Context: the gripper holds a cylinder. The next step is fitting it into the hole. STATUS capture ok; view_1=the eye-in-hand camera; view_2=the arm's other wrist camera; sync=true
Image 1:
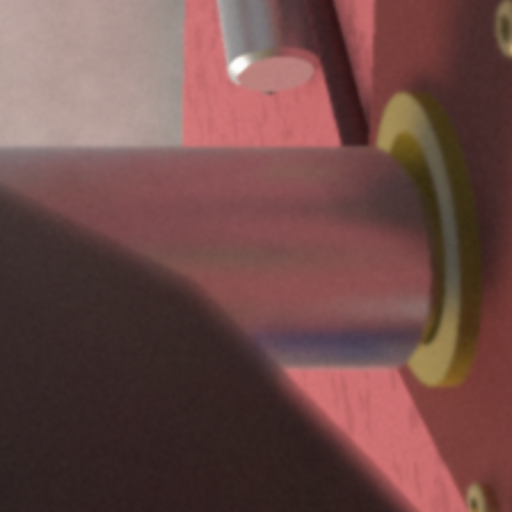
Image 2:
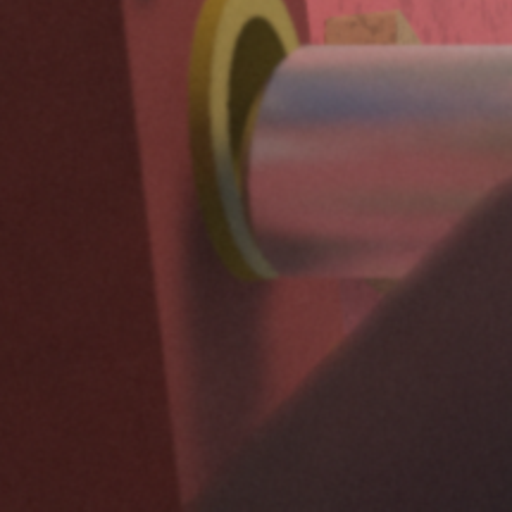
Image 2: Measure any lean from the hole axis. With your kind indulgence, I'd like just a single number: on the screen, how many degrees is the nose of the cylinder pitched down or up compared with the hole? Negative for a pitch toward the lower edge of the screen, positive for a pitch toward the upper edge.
+7.1°

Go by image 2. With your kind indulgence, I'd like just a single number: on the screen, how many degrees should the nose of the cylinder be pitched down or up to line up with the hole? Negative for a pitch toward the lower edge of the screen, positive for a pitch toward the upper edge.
-7.1°

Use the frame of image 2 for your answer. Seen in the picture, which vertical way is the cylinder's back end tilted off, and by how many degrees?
Down, 7.1°

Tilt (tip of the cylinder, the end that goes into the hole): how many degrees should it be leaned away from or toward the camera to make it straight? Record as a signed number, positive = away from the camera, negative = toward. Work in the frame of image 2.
-8.3°

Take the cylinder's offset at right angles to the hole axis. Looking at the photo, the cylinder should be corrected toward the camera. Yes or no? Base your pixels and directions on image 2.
No

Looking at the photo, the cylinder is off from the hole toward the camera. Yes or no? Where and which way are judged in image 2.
Yes

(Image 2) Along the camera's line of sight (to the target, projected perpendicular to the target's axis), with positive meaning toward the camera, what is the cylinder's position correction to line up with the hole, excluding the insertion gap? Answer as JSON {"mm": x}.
{"mm": -9}

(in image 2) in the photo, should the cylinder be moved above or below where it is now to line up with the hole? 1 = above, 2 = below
1
